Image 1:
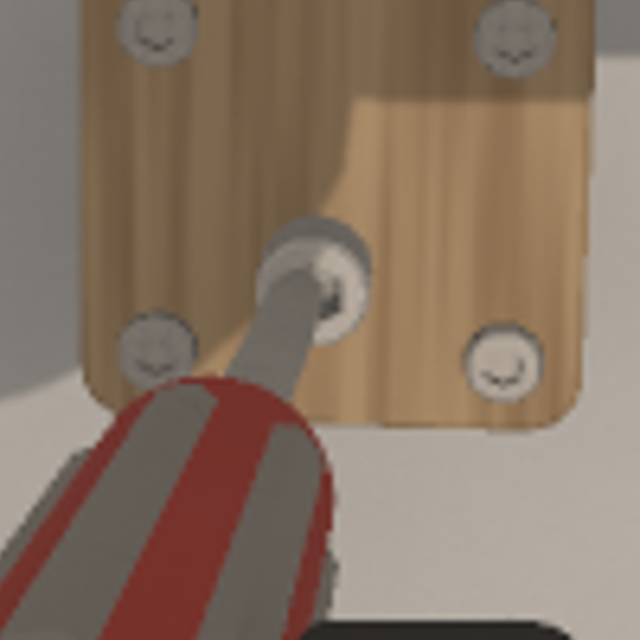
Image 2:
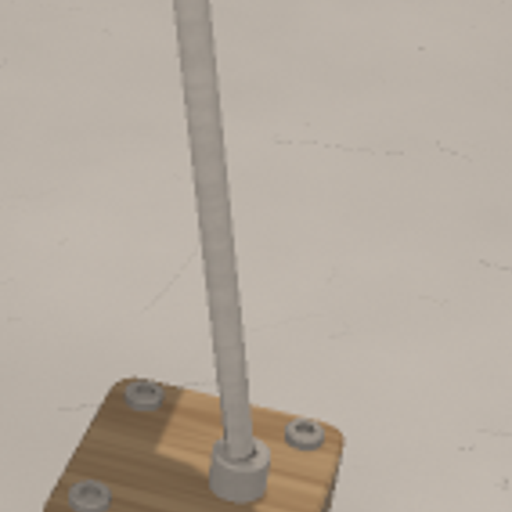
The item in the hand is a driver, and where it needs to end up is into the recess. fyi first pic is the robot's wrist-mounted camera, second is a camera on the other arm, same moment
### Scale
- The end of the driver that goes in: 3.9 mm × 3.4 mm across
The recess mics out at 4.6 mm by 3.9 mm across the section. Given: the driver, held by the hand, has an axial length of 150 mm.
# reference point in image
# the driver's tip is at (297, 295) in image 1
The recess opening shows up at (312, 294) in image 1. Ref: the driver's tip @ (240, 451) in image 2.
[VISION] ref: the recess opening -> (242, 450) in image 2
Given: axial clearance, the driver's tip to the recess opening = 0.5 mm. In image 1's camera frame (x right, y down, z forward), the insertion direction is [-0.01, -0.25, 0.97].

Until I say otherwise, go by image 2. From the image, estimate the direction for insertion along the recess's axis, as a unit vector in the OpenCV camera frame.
[-0.06, 0.73, 0.68]
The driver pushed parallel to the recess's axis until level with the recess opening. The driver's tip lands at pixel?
(239, 454)
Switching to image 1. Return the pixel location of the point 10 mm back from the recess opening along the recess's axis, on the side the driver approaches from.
(304, 343)
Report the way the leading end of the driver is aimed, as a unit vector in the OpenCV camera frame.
[-0.03, -0.04, 1.00]
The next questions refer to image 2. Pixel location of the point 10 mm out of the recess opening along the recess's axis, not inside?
(251, 387)
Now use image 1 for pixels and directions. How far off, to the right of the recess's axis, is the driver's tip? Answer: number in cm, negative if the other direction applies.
-0.10
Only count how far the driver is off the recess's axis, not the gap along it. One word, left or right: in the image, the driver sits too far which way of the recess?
left
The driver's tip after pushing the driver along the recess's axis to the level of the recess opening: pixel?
(298, 293)
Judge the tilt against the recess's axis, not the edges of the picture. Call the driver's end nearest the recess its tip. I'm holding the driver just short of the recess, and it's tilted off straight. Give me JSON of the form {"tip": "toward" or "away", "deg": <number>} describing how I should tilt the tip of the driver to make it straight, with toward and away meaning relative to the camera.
{"tip": "toward", "deg": 12}
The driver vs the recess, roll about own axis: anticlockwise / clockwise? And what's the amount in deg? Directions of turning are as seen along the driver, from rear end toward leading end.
Hard to tell from this view: probably between 17° clockwise and 11° anticlockwise. I'd look again from closer, or from another side.
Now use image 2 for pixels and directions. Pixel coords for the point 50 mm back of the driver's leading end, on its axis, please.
(199, 74)
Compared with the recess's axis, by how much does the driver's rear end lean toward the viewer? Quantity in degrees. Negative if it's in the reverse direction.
-2
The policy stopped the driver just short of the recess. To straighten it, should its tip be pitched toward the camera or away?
Its tip should be pitched away from the camera.
